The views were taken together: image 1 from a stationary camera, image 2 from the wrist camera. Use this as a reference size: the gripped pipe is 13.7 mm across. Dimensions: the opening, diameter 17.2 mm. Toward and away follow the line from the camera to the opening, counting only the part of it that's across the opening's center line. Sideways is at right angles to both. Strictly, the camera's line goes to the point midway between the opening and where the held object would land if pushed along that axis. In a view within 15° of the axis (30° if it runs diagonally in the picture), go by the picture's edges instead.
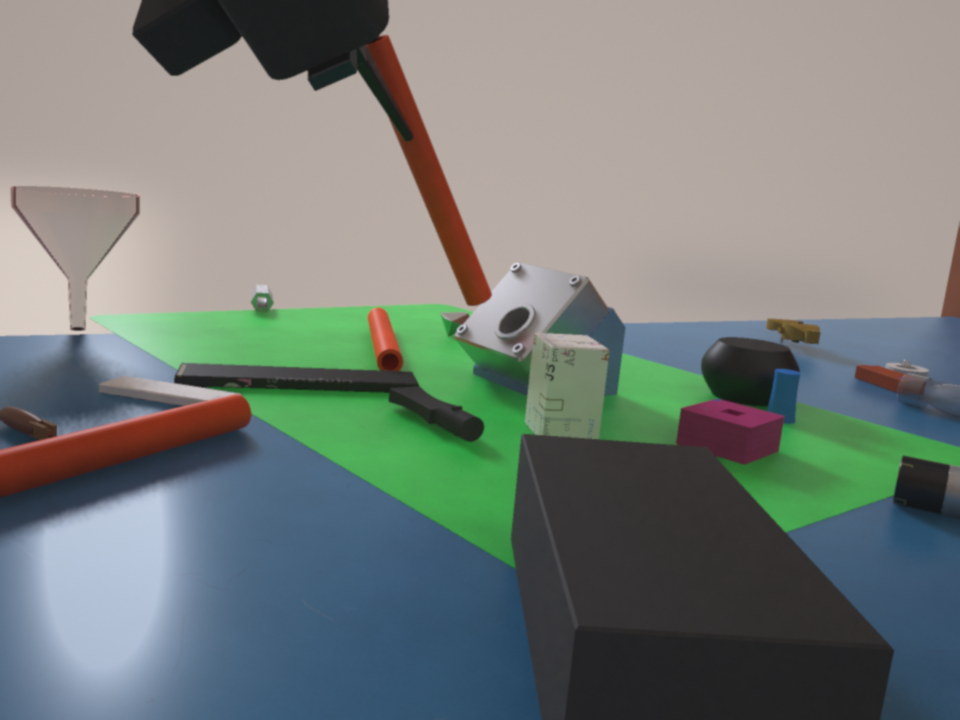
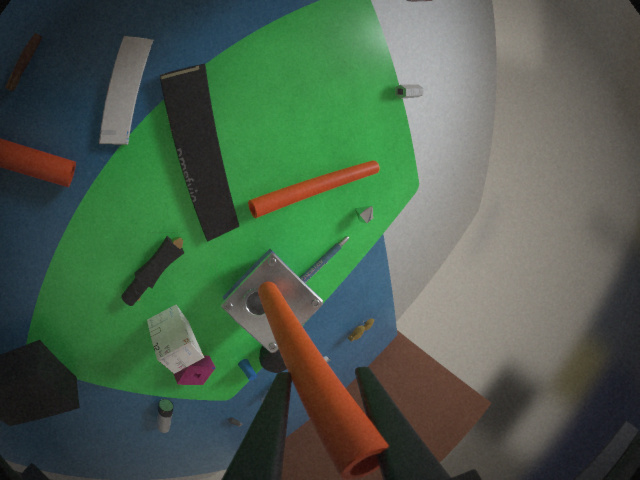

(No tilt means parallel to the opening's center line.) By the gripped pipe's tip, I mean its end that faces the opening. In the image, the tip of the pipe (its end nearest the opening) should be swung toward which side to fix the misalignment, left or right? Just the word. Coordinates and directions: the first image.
right

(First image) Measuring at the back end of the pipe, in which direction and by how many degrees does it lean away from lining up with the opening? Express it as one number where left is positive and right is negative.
-14°

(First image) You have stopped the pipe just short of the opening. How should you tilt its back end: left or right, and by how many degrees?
Left, 14°

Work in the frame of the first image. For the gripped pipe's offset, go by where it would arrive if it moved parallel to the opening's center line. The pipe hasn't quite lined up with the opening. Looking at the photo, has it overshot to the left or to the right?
It has overshot to the left.

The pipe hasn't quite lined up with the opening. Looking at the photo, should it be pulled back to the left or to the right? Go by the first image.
It should be pulled back to the right.

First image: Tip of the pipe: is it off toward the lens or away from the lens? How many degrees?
Toward the lens, 5°

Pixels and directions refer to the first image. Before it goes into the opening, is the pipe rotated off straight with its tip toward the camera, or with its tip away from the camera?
It's rotated with its tip toward the camera.

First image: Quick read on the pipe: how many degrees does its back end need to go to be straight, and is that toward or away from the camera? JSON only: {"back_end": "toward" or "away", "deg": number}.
{"back_end": "toward", "deg": 5}

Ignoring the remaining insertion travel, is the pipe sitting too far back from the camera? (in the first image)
Yes.
